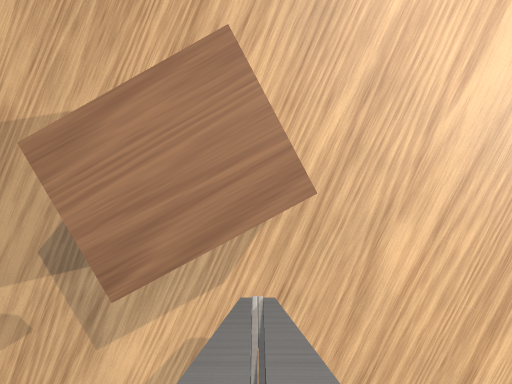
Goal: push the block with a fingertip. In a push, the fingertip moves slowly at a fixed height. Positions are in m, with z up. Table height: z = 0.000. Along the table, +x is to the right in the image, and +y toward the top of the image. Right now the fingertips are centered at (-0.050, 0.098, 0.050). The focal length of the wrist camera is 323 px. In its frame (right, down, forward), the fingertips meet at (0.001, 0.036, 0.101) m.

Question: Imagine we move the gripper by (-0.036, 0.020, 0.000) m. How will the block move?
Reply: It slides, and turns clockwise by about 25° (seen from above).

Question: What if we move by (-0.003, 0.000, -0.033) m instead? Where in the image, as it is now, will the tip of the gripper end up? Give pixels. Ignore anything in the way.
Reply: (250, 273)

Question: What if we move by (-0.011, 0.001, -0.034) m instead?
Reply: (230, 270)
